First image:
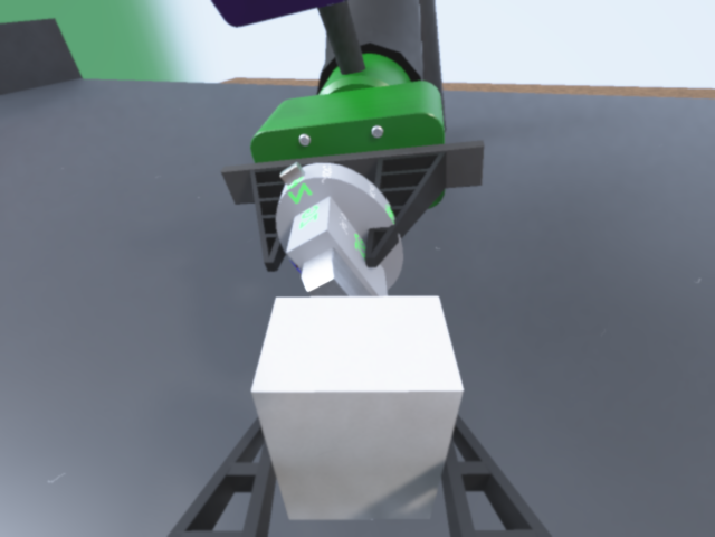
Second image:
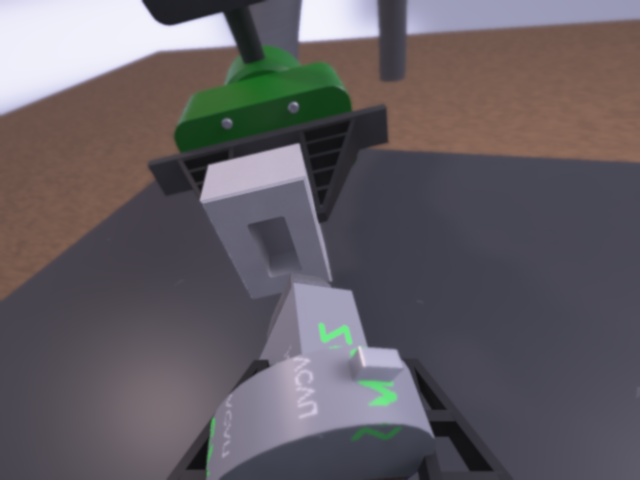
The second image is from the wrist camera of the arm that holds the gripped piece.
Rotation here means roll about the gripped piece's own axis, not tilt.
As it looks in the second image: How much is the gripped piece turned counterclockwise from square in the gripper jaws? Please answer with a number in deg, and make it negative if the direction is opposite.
-23
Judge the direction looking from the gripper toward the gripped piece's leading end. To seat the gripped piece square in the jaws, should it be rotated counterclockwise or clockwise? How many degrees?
counterclockwise, 23°
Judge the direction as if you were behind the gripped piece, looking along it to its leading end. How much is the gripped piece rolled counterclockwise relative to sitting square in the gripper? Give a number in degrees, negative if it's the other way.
-23
